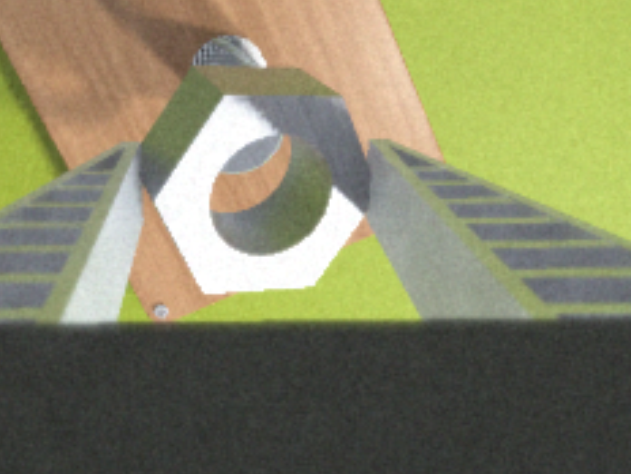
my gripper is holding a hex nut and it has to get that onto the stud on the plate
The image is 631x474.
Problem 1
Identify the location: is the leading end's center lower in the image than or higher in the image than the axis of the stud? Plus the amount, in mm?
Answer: 2.7 mm lower
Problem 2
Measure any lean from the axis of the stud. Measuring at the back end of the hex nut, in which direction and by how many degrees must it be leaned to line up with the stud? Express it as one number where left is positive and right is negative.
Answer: +18°
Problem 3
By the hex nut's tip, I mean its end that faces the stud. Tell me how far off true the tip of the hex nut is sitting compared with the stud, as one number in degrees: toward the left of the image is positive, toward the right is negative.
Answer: 18°
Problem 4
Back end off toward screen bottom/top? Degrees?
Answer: Toward screen bottom, 6°
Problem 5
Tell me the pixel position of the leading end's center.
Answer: (235, 158)
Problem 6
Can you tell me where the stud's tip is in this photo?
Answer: (233, 125)
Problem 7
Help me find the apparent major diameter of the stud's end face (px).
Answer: 97
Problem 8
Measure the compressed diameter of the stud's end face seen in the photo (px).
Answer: 94
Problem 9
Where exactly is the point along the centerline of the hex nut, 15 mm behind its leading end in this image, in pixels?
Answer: (261, 186)
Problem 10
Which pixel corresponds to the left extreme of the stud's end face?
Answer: (185, 125)
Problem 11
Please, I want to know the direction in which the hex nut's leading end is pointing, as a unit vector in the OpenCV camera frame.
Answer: [-0.29, -0.38, 0.88]
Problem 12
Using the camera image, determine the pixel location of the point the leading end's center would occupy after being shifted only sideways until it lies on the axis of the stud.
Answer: (235, 145)
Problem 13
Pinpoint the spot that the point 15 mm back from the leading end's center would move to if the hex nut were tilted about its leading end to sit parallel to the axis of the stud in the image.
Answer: (237, 178)
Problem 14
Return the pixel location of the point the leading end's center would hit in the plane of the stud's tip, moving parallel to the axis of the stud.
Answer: (233, 137)
